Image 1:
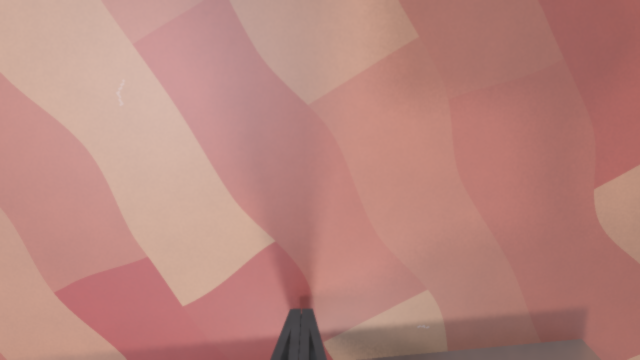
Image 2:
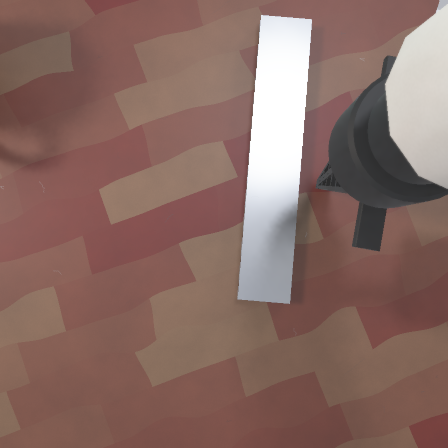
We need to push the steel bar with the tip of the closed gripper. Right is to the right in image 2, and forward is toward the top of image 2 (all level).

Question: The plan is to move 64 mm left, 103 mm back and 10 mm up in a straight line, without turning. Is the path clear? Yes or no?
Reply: No
